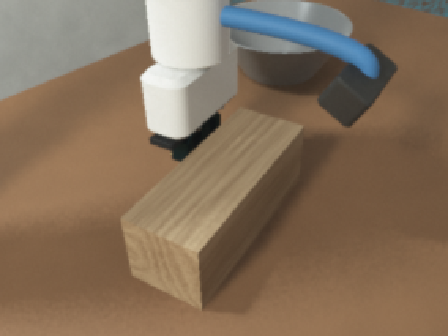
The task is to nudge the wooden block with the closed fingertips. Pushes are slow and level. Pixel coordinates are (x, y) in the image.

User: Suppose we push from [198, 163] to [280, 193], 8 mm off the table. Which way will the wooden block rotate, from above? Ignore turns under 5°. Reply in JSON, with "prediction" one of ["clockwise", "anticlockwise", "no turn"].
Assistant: {"prediction": "clockwise"}
